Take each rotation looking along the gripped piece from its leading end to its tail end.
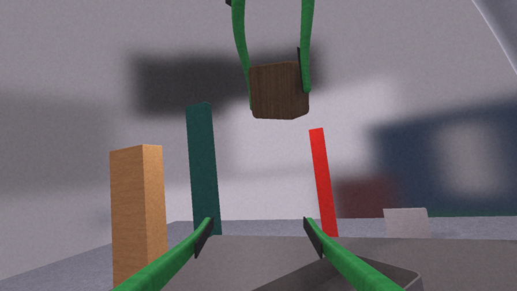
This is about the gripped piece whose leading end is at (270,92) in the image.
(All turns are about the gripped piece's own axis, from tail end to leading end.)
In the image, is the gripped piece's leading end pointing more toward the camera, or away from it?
toward

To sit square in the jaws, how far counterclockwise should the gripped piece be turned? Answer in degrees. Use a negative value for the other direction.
15
